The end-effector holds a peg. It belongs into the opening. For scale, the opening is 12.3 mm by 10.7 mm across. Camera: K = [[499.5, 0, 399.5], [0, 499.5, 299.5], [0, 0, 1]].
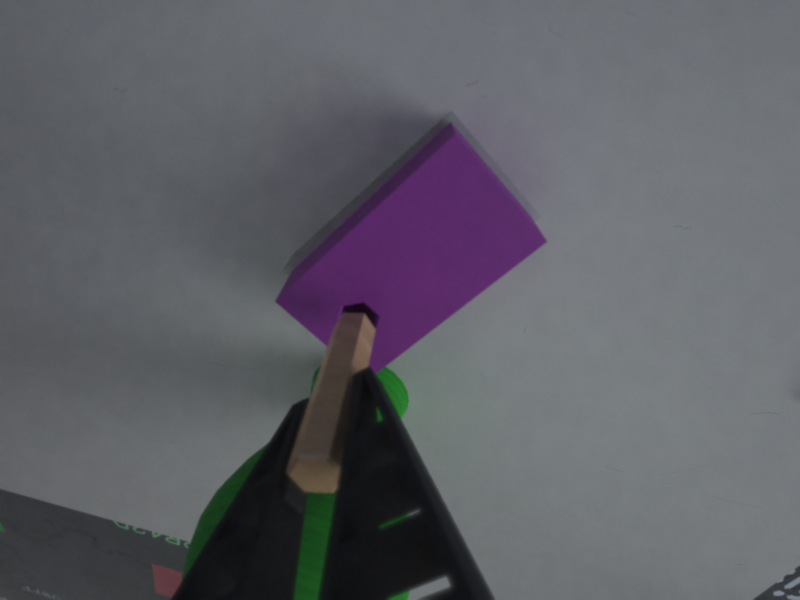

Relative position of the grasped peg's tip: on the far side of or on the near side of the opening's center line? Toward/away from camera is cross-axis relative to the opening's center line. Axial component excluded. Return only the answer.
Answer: Near side
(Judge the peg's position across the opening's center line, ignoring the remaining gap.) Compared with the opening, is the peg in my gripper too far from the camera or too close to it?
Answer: It's too close to the camera.
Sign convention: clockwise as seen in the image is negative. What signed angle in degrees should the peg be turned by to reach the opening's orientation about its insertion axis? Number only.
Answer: 13.0
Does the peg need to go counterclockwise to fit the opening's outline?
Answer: Yes
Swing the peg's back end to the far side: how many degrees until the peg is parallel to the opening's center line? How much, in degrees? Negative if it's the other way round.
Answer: -2.8
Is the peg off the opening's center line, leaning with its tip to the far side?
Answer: No
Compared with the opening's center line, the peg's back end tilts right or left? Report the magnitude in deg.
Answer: Left, 1.1°
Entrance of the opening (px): [357, 320]
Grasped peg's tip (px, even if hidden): [354, 327]
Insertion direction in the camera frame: [0.04, -0.46, 0.89]
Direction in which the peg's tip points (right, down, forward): [0.07, -0.49, 0.87]
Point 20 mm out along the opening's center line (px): [349, 357]
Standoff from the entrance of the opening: 8.3 mm
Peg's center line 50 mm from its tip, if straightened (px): [325, 456]
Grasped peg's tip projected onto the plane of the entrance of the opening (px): [358, 313]
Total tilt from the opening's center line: 3.0°
